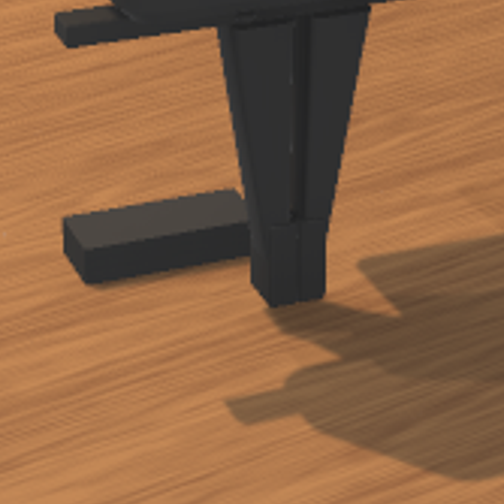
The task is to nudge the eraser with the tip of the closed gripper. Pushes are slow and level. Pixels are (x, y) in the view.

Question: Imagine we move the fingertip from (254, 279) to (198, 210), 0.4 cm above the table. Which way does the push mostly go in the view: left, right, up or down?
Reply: up

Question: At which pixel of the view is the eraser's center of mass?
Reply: (161, 235)

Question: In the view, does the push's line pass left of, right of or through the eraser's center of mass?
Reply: Right of it

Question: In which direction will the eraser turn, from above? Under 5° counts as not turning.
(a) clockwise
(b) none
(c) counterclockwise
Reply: c
